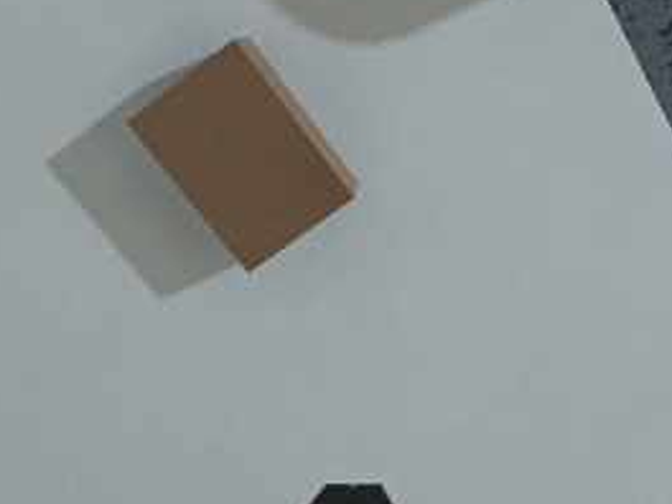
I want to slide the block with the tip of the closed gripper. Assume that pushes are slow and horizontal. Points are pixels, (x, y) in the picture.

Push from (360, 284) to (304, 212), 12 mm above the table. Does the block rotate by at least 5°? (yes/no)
no
